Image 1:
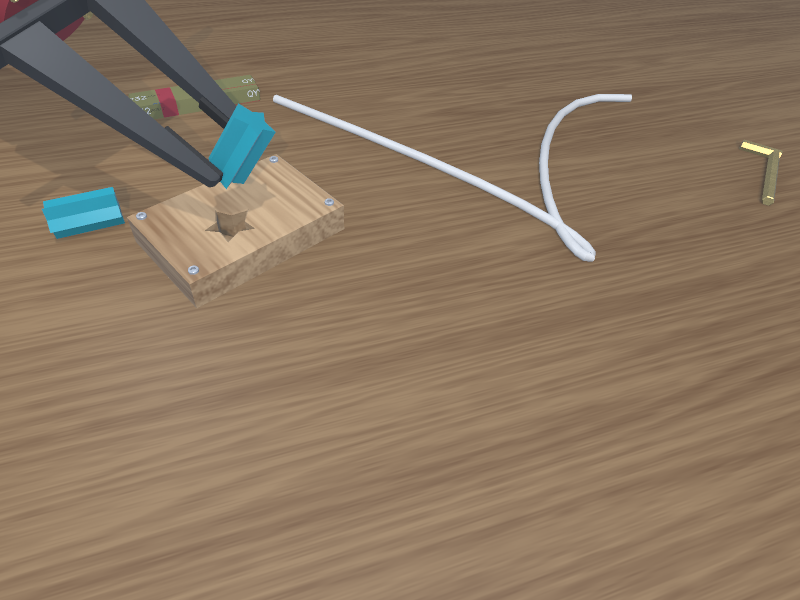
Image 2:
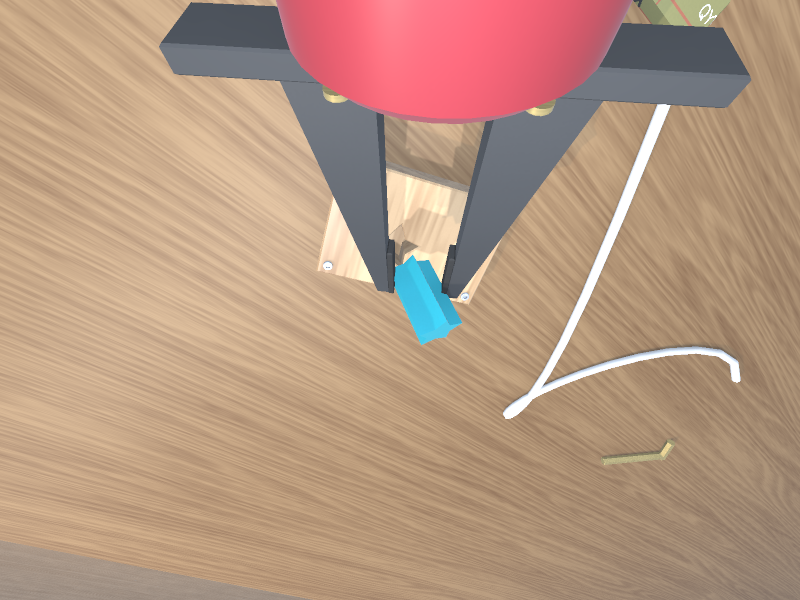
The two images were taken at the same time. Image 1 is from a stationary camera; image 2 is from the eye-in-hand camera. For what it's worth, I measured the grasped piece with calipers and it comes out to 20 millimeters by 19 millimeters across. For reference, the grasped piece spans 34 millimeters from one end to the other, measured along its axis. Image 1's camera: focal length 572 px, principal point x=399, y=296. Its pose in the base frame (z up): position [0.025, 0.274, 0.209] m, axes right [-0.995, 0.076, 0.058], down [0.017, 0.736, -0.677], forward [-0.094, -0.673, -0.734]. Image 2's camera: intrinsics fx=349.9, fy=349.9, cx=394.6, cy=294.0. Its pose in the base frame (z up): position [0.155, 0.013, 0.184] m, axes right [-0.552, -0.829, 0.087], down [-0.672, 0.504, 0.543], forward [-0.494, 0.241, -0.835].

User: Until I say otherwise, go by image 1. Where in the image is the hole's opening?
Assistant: x=230, y=223
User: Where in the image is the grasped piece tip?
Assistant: x=223, y=173
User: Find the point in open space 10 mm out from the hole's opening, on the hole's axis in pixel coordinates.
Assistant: x=227, y=207
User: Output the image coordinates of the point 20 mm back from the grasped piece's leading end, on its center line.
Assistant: x=241, y=143
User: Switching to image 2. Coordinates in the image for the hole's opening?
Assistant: x=394, y=248
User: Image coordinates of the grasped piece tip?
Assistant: x=407, y=268
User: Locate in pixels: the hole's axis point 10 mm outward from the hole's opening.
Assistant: x=395, y=256
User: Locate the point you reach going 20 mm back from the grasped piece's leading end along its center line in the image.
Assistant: x=425, y=304
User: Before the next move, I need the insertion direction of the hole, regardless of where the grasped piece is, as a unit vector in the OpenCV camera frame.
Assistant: [-0.09, -0.54, 0.84]
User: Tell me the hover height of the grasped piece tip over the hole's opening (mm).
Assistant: 26.8
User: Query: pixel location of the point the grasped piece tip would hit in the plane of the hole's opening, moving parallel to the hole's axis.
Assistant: x=401, y=243
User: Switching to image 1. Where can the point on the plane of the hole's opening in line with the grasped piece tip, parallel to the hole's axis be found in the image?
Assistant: x=231, y=217
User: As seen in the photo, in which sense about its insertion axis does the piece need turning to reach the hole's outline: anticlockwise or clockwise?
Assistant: clockwise
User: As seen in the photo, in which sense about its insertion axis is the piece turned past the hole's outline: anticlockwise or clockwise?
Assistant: anticlockwise
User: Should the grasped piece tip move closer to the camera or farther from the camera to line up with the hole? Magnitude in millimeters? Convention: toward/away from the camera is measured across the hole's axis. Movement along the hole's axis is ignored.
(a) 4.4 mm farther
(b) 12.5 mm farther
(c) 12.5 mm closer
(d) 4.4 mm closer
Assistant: d
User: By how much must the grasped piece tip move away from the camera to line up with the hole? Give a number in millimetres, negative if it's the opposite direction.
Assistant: -4.4
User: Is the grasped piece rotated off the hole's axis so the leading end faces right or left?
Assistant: Left
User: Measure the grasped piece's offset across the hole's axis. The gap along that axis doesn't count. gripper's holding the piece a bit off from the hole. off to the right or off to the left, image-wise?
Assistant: to the right
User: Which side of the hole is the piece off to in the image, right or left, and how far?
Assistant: Right, 1.4 mm
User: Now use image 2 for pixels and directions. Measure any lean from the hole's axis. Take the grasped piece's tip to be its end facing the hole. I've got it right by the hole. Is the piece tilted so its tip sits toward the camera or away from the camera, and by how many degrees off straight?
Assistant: Tip toward the camera, 30°
